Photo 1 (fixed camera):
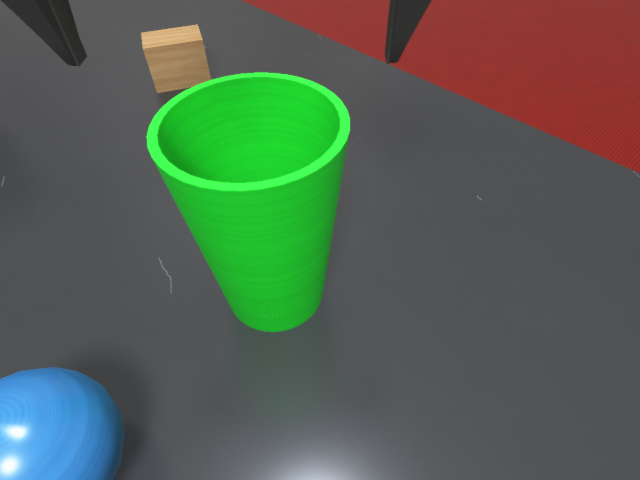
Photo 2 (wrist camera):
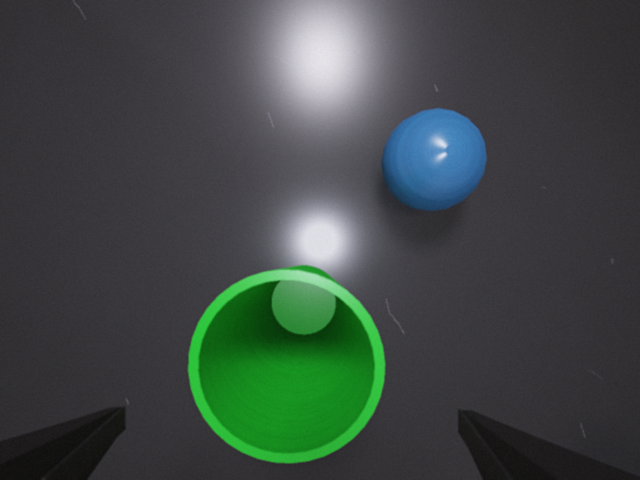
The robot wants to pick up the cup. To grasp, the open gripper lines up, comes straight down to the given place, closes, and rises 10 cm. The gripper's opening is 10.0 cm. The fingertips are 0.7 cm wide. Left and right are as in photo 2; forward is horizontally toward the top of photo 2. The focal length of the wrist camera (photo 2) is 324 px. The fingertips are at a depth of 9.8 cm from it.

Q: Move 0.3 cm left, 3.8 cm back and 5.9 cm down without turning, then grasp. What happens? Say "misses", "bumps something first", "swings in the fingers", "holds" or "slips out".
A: slips out

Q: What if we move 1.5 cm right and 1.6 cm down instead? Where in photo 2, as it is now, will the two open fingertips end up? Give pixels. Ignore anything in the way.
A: (196, 390) and (481, 392)

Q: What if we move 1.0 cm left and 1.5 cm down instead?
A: (122, 392) and (410, 394)

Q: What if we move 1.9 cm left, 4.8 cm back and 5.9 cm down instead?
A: (163, 442) and (367, 444)

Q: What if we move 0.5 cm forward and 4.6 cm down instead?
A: (188, 345) and (415, 346)
